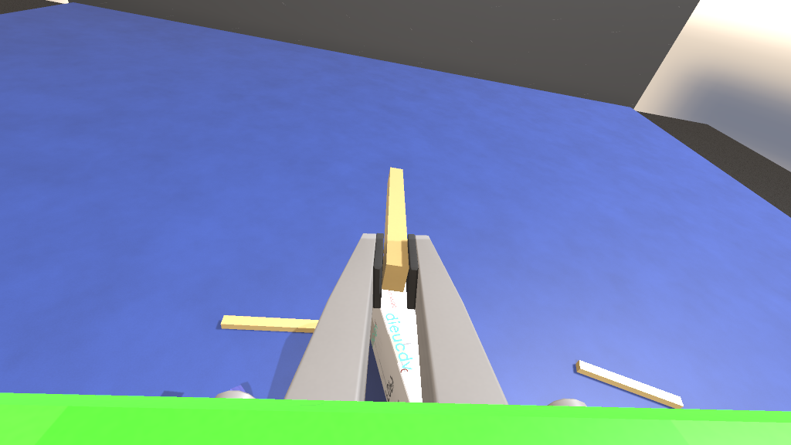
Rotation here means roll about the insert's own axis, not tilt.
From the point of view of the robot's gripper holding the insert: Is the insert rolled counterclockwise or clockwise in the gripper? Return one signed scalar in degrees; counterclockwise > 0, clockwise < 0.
-8
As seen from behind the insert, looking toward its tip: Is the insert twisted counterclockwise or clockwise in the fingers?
clockwise
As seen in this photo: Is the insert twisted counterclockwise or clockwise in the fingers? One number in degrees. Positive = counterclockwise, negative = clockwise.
-8
